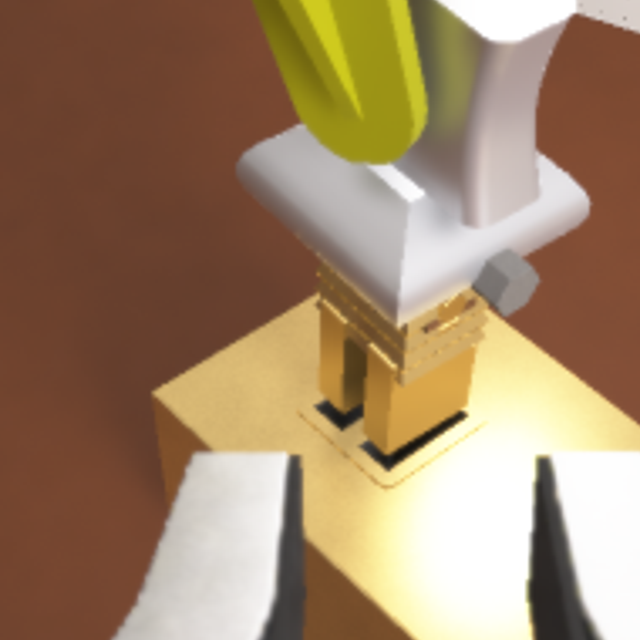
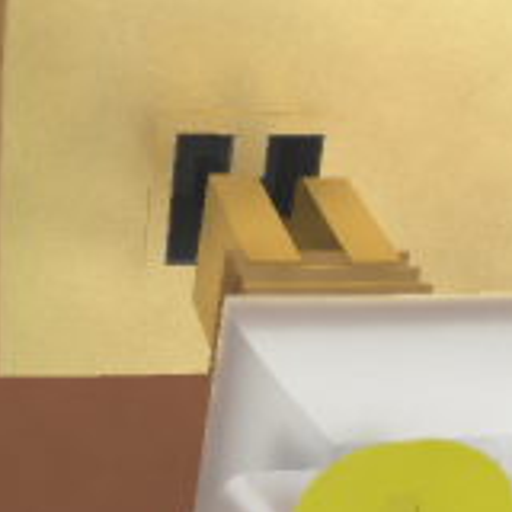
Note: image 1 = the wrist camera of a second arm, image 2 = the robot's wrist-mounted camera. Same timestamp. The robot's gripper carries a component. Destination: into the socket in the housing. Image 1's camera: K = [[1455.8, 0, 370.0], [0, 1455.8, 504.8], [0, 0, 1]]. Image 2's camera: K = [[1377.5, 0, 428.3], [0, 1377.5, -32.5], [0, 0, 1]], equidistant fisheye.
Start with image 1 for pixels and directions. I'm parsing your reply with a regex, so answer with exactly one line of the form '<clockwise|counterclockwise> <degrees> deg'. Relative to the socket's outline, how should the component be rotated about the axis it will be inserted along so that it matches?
counterclockwise 2 deg
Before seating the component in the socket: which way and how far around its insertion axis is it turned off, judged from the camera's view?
clockwise 2°
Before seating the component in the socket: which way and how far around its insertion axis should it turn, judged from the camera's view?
counterclockwise 2°
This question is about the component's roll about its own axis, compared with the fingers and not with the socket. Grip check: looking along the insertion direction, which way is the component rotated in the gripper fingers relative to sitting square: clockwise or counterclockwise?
Clockwise
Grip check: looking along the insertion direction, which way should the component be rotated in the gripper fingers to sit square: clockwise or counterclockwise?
Counterclockwise
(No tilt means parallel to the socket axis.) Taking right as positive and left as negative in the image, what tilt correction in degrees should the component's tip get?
2°
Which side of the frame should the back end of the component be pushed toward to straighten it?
Left
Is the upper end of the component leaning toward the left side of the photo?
No
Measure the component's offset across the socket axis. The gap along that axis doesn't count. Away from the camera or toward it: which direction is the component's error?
Toward the camera.
